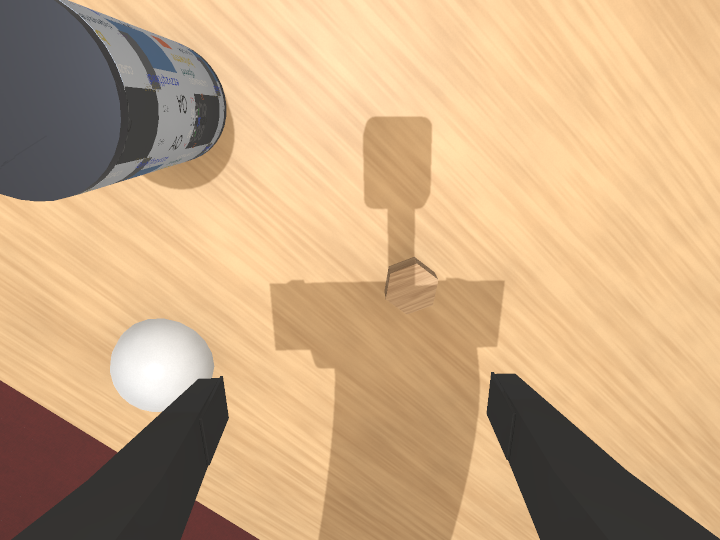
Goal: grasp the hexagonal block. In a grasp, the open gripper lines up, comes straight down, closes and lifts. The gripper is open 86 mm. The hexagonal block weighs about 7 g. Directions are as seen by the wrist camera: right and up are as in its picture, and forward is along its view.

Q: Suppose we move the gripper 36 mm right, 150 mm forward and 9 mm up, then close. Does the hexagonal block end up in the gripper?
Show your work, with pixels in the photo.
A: Open fingertips: (347, 317) and (474, 315)
Their height above the table: 9 mm
Way in: clear.
The fingers overlap it by 5 mm from their tips.
They only catch its edge, so the first finger pushes it aside.
Answer: No.

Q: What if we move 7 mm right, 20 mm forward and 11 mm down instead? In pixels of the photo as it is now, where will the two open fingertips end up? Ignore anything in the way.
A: (262, 411) and (492, 408)

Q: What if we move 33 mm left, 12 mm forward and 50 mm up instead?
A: (144, 247) and (386, 244)
